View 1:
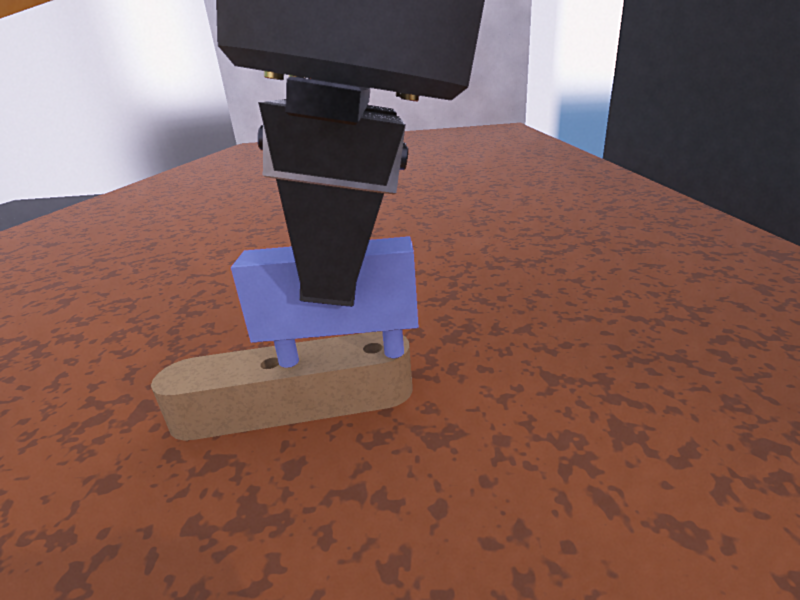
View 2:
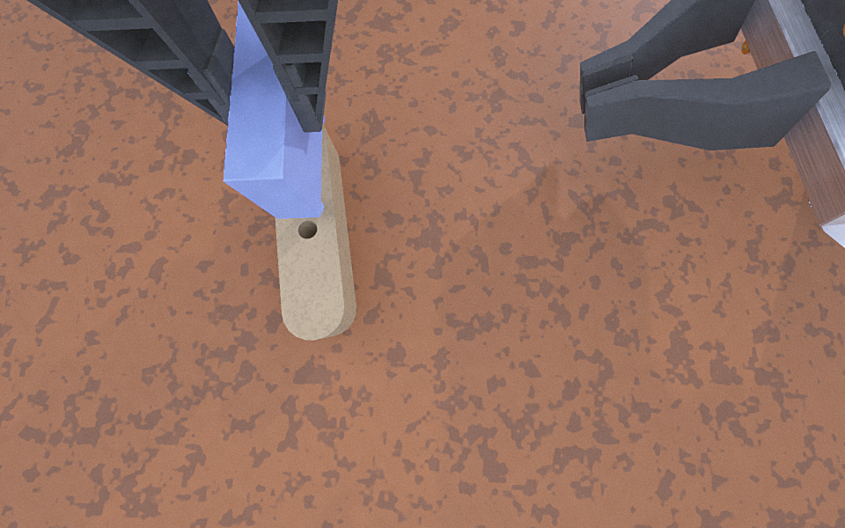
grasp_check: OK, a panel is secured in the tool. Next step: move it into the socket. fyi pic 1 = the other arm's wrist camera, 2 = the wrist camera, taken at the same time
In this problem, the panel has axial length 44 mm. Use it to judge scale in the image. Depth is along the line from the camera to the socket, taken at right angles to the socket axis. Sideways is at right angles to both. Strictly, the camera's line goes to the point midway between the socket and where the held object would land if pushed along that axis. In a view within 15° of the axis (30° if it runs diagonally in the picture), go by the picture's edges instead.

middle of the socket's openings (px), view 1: [322, 355]
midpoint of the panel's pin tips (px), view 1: [342, 358]
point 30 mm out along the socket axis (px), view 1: [309, 288]
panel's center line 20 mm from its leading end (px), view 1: [334, 313]
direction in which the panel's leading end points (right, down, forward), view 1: [0.07, 0.89, 0.45]
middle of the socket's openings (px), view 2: [303, 184]
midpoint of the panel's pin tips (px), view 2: [315, 163]
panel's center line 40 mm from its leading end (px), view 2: [266, 90]
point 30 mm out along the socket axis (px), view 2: [266, 142]
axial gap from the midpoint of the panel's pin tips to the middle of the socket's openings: 2 mm
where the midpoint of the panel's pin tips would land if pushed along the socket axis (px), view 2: [317, 165]
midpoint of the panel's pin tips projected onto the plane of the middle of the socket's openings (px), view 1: [342, 361]

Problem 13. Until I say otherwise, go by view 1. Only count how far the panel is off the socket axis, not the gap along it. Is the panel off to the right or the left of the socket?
It's off to the right.

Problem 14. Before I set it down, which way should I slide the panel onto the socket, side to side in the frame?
Left

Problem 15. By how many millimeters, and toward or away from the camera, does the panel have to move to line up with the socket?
7 mm away from the camera.

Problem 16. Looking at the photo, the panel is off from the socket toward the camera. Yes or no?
Yes

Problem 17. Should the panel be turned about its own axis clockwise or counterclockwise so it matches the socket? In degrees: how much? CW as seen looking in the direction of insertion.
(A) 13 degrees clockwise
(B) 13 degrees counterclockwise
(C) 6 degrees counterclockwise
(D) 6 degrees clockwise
C

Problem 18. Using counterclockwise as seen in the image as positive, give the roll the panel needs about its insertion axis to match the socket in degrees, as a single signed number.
6
